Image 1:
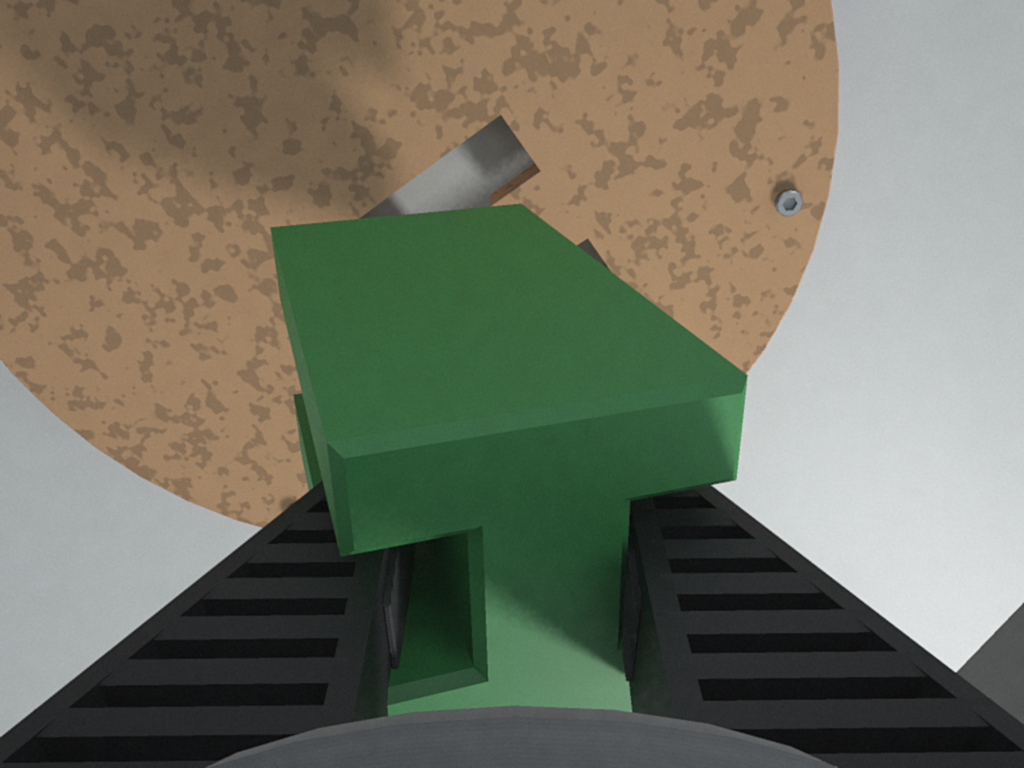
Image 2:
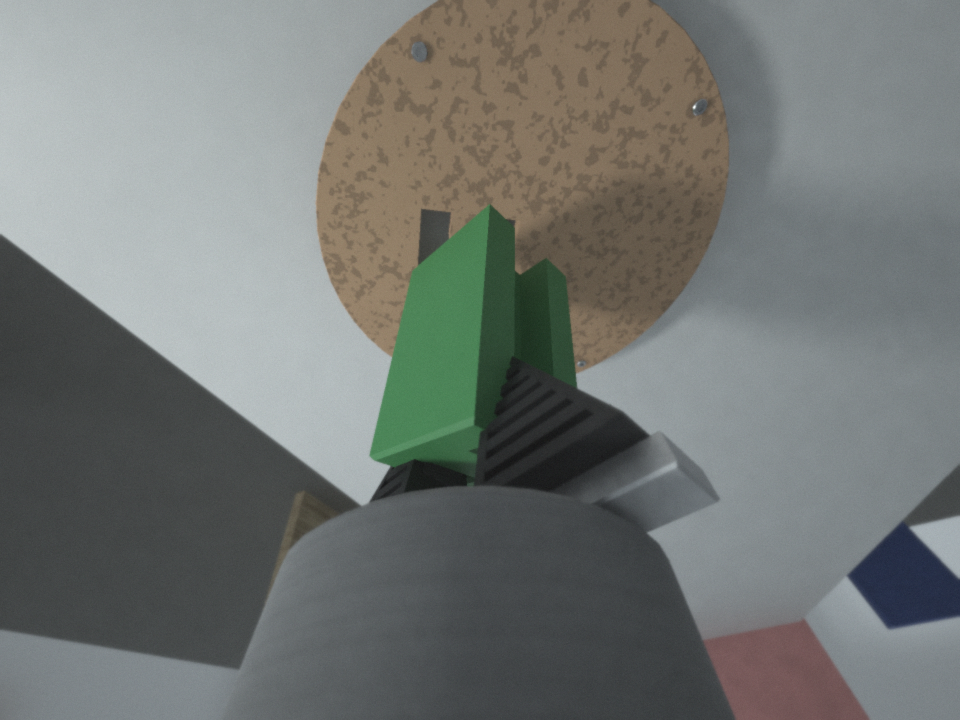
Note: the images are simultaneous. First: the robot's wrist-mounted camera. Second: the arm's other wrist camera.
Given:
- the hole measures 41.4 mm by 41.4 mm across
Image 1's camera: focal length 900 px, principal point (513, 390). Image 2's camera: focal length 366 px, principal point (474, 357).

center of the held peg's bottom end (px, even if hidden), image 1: (407, 330)
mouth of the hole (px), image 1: (477, 265)
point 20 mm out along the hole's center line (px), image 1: (474, 306)
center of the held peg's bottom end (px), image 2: (488, 271)
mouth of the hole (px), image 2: (465, 261)
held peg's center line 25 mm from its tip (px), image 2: (485, 322)
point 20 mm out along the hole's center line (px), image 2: (469, 284)
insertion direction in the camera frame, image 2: [-0.10, -0.66, 0.75]
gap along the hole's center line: 2.7 cm
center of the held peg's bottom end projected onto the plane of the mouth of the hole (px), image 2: (480, 241)
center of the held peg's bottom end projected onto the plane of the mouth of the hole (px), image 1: (420, 272)
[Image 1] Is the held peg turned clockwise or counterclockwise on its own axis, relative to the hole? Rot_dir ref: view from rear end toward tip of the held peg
clockwise
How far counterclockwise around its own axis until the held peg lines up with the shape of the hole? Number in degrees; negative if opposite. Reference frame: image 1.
35
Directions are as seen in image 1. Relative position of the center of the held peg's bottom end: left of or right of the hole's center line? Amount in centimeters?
1.1 cm left
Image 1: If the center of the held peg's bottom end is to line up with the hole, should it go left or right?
right
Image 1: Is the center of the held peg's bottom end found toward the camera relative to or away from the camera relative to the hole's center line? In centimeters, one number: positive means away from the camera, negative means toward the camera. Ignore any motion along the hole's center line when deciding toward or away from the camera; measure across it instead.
0.3
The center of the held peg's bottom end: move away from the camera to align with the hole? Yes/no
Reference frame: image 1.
no
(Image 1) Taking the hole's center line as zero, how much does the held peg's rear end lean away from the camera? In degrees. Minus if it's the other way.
-7
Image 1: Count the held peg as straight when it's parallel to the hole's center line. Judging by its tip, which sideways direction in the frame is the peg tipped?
Left
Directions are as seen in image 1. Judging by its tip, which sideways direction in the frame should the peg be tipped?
Right
